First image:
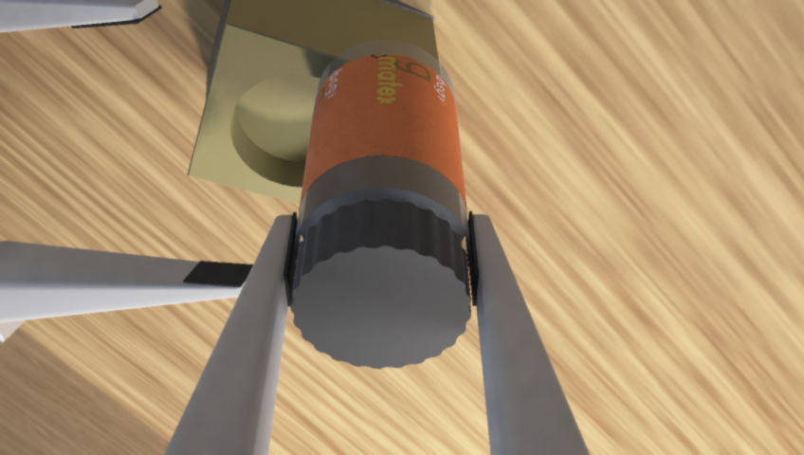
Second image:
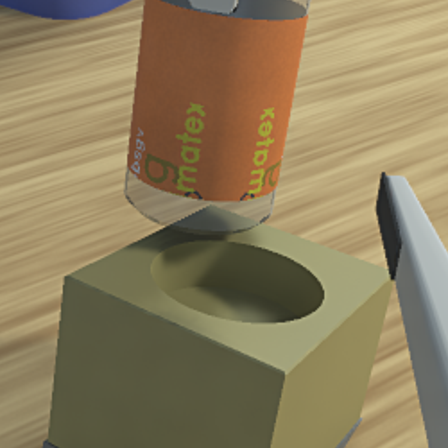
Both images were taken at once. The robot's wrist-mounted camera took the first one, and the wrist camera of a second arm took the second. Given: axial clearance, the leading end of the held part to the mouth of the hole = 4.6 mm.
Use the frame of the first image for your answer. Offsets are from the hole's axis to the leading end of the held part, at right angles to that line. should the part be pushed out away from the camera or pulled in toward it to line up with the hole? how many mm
pushed out away from the camera, 15 mm
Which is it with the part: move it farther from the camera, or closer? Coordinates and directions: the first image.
Move it farther from the camera, 15 mm.
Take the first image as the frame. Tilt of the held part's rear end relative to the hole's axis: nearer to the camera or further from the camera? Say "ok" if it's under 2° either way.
ok
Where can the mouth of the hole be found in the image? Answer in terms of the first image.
(299,134)
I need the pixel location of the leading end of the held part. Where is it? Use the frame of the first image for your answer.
(385,97)
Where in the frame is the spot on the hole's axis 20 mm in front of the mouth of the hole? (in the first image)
(294,182)
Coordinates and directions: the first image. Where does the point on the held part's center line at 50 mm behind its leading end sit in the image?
(382,236)
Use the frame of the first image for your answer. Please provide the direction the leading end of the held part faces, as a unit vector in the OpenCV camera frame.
[0.00, -0.66, 0.75]
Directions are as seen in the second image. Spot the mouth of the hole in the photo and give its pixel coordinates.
(237,278)
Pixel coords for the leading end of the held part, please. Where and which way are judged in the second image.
(197,205)
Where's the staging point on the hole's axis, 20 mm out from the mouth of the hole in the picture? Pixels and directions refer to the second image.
(254,185)
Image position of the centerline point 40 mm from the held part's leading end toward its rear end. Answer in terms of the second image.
(223,29)
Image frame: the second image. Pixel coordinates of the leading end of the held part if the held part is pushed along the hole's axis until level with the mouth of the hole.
(194,224)
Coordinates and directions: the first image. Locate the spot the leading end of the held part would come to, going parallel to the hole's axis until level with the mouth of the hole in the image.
(385,87)
